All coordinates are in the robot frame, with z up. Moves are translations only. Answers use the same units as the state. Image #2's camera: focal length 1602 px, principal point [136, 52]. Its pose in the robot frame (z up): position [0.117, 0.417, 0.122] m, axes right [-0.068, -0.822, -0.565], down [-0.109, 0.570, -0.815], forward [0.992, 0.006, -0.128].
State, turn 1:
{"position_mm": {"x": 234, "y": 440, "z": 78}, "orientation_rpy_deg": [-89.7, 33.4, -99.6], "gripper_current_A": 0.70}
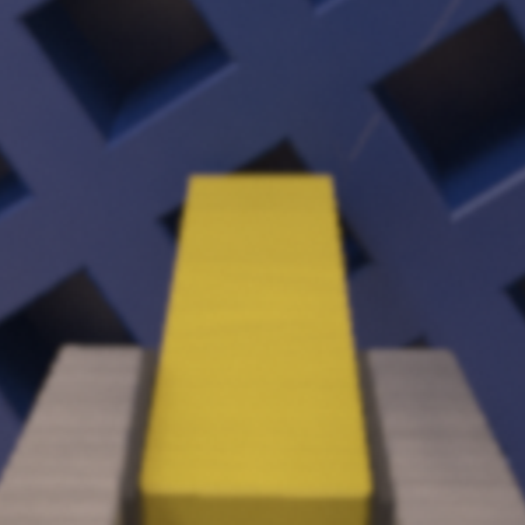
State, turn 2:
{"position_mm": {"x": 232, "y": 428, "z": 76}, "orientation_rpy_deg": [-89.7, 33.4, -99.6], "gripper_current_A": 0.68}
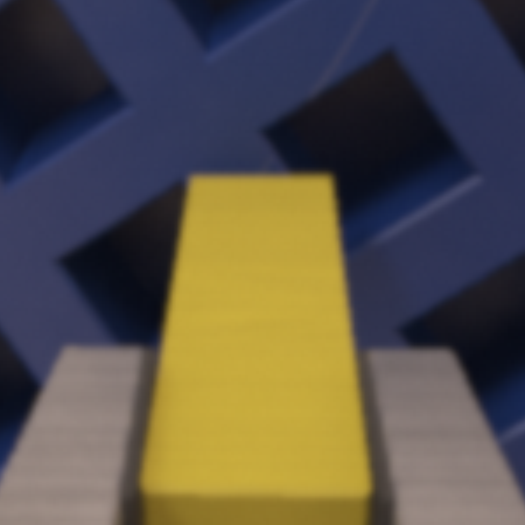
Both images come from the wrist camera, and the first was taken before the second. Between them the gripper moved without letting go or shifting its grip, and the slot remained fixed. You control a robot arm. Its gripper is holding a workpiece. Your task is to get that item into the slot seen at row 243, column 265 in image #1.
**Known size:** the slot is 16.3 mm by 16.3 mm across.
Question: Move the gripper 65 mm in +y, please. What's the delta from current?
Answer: {"x": 0, "y": 65, "z": 0}
